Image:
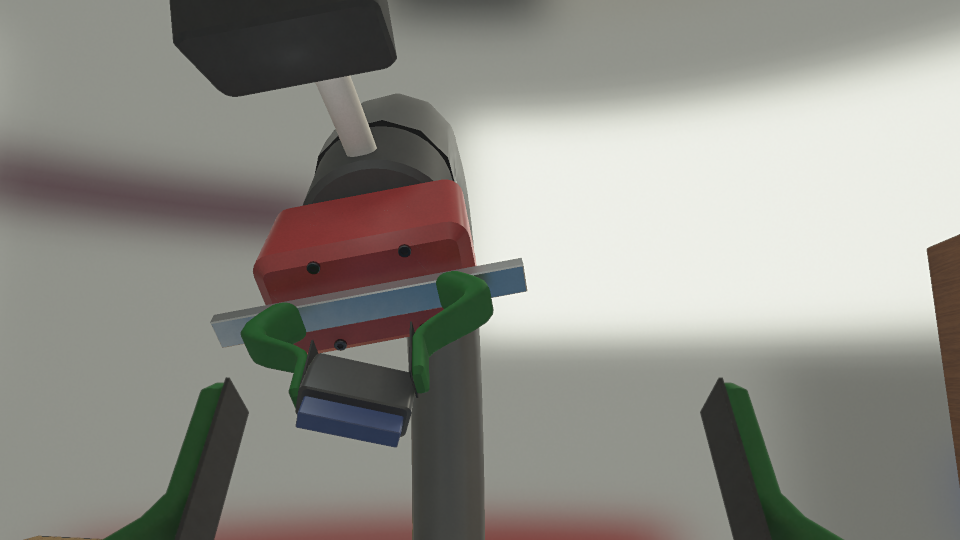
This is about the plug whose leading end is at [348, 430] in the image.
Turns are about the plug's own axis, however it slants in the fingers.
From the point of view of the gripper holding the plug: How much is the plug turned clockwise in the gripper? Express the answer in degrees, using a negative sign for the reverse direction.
-24.6

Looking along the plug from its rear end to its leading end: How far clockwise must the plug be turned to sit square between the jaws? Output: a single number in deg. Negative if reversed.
24.6
